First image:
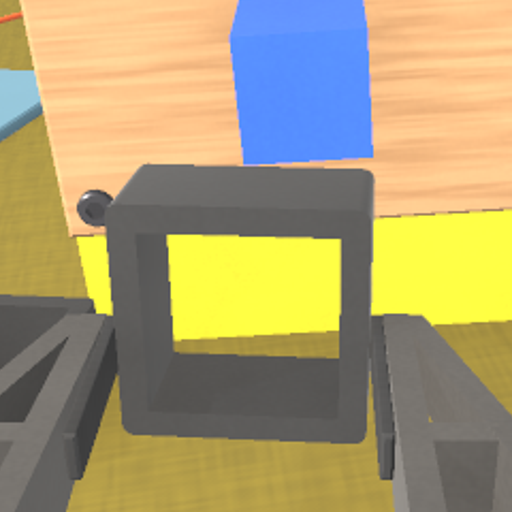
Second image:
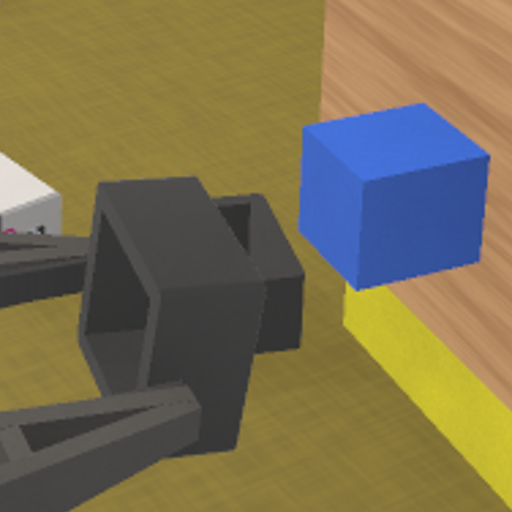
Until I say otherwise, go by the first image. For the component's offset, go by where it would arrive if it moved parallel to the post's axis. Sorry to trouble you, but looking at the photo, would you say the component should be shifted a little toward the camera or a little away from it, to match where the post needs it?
toward

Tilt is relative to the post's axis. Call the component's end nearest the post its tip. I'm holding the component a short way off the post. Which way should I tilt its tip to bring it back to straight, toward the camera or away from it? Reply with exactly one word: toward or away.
toward

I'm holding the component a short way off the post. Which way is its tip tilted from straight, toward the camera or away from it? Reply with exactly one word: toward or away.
away

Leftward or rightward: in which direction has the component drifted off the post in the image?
Leftward

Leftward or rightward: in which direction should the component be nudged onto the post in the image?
Rightward

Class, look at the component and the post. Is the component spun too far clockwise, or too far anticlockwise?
clockwise

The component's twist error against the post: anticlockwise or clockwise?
The twist error is clockwise.

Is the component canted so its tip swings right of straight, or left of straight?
Right

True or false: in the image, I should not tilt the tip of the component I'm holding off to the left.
False
